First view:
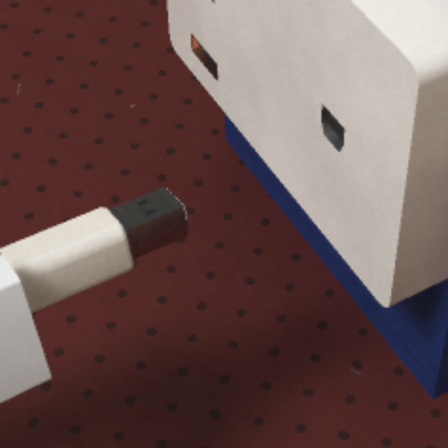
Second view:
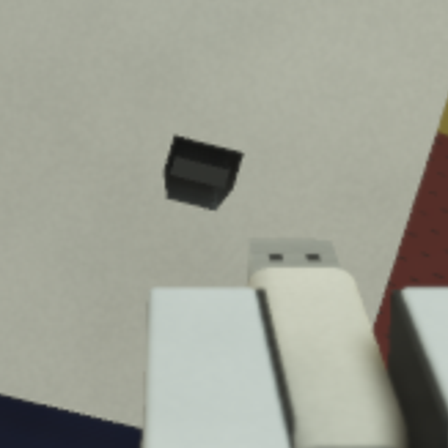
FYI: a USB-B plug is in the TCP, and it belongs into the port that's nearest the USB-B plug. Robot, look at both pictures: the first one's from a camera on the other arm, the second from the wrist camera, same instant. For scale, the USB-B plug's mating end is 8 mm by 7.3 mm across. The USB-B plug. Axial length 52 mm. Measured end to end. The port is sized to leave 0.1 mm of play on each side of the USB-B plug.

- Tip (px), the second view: [288, 274]
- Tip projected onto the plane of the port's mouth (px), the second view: [259, 167]
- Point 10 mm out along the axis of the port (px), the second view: [204, 200]
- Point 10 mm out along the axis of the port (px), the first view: [288, 148]
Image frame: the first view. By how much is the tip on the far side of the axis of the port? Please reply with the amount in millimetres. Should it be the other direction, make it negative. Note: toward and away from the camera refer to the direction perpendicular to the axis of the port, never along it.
-6.0
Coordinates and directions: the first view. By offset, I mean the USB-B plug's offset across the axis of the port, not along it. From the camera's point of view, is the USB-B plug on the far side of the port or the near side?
The near side
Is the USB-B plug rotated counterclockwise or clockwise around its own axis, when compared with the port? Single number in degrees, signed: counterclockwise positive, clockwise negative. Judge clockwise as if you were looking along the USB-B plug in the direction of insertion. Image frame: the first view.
15
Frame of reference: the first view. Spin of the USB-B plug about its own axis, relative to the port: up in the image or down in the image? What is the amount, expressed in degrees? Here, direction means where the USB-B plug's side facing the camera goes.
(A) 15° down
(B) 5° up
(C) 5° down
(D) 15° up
D
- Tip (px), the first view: [178, 212]
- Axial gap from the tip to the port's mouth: 37.2 mm
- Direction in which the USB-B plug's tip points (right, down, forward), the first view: [0.85, -0.40, 0.35]
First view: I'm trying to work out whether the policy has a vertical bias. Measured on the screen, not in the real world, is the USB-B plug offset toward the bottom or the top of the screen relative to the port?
Bottom
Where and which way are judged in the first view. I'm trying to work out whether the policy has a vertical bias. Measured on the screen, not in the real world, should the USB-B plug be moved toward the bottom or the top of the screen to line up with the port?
Top
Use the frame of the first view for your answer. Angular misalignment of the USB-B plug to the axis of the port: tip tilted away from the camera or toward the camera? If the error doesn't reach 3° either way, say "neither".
neither
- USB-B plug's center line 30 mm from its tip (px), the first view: [25, 276]
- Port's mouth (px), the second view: [200, 174]
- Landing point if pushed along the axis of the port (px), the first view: [350, 140]
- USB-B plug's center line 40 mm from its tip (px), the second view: [331, 436]
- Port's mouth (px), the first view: [332, 130]
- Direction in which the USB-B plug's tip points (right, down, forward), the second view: [-0.01, -0.29, 0.96]
